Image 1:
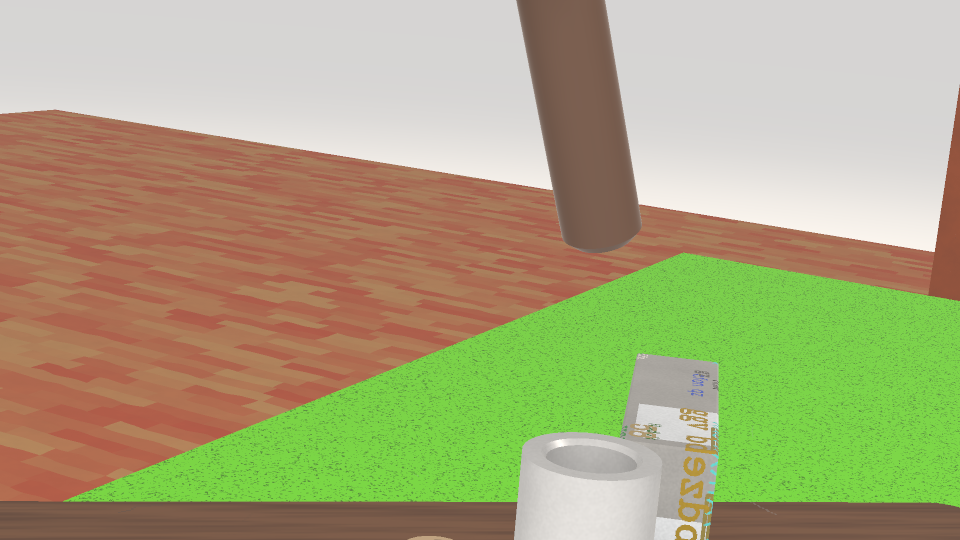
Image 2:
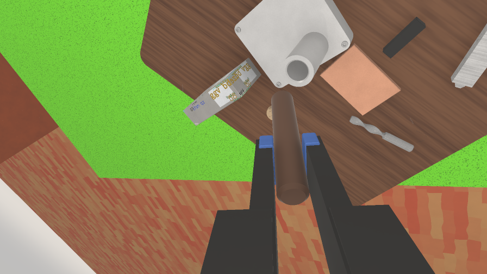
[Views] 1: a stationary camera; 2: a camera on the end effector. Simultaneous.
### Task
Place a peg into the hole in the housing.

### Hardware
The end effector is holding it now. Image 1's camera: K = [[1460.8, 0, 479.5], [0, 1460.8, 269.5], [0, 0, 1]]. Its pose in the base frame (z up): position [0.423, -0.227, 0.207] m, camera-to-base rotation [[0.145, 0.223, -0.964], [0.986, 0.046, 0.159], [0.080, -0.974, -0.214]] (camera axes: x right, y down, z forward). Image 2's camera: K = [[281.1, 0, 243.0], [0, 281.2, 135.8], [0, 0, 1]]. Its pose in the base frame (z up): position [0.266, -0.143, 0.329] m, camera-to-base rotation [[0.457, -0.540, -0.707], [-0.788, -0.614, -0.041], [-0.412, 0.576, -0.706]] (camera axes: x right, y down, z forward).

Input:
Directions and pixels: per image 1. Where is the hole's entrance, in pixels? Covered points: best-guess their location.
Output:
(592, 455)

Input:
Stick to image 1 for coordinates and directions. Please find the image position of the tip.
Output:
(603, 238)

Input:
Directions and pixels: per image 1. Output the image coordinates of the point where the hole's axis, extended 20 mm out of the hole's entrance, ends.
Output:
(601, 361)

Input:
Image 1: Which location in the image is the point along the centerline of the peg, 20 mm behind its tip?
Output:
(586, 146)

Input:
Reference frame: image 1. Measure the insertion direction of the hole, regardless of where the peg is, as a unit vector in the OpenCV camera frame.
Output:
[-0.08, 0.97, 0.21]

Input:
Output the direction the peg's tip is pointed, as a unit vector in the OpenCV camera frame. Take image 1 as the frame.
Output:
[0.20, 0.87, 0.45]

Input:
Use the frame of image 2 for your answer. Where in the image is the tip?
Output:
(281, 98)

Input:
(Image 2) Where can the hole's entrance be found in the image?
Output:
(297, 71)

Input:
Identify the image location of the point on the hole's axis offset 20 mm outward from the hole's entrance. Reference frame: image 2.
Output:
(290, 81)

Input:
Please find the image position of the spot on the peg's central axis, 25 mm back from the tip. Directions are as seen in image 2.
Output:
(284, 117)

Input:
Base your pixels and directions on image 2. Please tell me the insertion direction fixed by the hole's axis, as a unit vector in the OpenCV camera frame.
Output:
[0.41, -0.58, 0.71]

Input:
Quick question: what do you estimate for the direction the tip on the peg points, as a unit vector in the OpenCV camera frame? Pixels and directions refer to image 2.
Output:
[0.05, -0.61, 0.79]

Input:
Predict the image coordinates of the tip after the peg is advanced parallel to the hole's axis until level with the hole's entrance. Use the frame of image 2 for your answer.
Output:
(298, 73)

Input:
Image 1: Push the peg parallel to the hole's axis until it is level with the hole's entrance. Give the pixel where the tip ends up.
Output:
(581, 454)

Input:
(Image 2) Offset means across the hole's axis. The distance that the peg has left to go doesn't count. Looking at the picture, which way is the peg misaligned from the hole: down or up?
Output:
Down

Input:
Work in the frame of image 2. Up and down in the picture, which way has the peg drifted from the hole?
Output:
Down

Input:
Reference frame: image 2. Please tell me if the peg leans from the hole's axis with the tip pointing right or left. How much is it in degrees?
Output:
21° left

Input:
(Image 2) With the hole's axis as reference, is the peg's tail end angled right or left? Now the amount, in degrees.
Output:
21° right

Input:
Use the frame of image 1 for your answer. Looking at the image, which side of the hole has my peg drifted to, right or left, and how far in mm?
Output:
Left, 2 mm

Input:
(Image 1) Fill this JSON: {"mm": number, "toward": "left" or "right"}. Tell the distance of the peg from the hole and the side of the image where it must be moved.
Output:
{"mm": 2, "toward": "right"}
